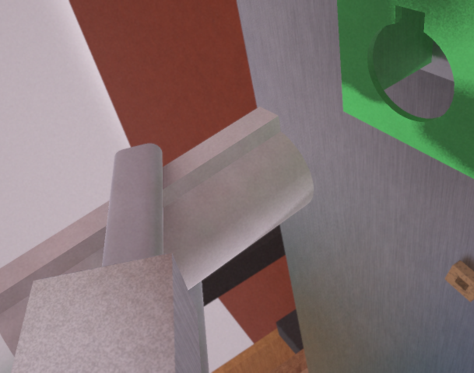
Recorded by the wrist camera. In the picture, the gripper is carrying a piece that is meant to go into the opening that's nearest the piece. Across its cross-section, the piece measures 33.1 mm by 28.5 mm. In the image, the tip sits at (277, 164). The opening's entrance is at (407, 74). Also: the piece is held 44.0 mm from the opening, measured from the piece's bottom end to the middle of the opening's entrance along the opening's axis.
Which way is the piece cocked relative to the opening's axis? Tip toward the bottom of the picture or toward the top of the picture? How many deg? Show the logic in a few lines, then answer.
Tip at (277, 164)
50 mm back along its center line: (134, 260)
If it were straight, that would be at (128, 252)
The difference has a component of 9.8 px toward the bottom of the picture
At about 3.75 px/mm, that's 9.8 / 3.75 = 2.6 mm
Its back end leans asin(2.6 / 50) = 3° that way, so its tip points toward the top of the picture
So: 3° up
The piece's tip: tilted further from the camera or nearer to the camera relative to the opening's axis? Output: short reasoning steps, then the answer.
If it were straight, the piece would be seen about 67° from end-on
It's seen about 62° from end-on
Its back end leans 67 - 62 = 5° nearer to the camera, so its tip points further from the camera
So: Further
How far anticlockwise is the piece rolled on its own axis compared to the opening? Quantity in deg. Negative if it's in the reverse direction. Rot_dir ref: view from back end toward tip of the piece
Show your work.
Across its tip, its midline runs from (246, 146) to (313, 185)
Matched to the opening, that would run from (246, 146) to (313, 185)
So it's rolled about 0°
So: 0
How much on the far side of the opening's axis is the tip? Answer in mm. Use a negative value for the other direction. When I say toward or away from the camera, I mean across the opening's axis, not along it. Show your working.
Tip at (277, 164), opening at (407, 74)
Gap along the axis ≈ 44.0 mm
Pushed straight in, it lands at (393, 96)
Its miss has a component of 23.3 px further from the camera
Scale that way ≈ 2.33 px/mm
Offset = 23.3 / 2.33 = 10.0 mm
So: 10.0
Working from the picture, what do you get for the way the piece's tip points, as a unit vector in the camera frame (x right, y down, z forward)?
[0.81, -0.52, 0.27]
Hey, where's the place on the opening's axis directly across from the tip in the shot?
(283, 146)
